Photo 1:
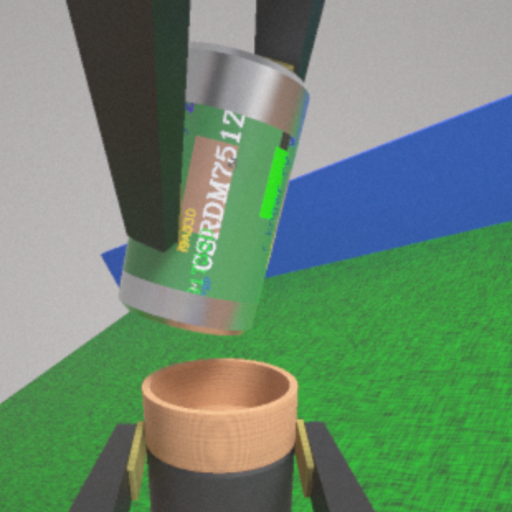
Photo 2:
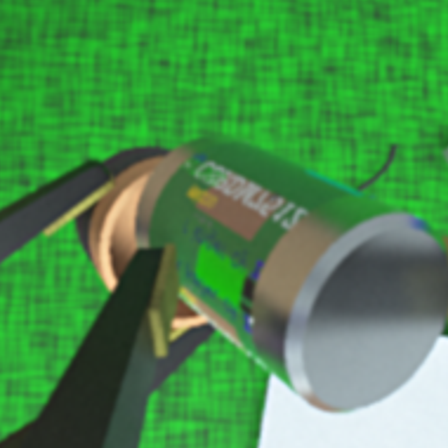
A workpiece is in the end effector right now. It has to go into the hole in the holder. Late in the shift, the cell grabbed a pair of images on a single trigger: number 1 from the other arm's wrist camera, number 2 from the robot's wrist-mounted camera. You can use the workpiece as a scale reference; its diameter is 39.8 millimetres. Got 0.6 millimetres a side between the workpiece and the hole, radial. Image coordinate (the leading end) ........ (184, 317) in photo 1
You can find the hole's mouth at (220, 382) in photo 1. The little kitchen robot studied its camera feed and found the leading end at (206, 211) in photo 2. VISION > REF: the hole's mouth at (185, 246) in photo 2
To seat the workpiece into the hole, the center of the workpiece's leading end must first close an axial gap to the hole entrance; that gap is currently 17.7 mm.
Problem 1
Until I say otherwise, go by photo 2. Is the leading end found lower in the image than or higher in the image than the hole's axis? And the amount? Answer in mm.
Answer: Higher, 13.0 mm
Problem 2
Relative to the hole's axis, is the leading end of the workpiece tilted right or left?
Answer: Left
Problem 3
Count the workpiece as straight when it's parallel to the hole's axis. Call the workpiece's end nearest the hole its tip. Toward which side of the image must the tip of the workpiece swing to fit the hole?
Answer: Right
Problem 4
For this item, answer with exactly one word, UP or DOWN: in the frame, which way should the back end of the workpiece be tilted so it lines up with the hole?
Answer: UP
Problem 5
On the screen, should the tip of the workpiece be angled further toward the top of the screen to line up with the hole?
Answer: No
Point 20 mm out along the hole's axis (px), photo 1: (219, 315)
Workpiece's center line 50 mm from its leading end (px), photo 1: (223, 135)
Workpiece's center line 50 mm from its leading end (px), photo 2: (329, 288)
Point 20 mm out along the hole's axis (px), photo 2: (208, 264)
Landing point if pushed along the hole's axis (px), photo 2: (186, 199)
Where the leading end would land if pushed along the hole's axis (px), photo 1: (186, 373)
